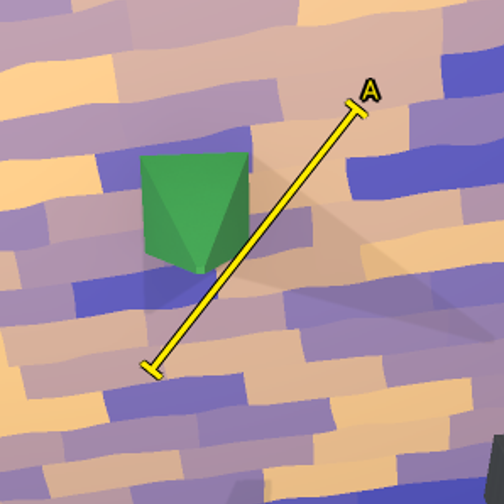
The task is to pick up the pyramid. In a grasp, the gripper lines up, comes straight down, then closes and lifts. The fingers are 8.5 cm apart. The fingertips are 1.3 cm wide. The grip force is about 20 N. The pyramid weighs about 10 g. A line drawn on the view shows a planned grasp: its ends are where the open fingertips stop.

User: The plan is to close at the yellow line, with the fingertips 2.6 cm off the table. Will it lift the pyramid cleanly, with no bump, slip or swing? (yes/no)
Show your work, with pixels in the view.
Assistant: Open fingertips: [151, 370] and [356, 108]
Way in: clear.
The fingers overlap it by 0.7 cm from their tips.
They meet a corner or a slope.
That's too steep for friction to hold.
Answer: no
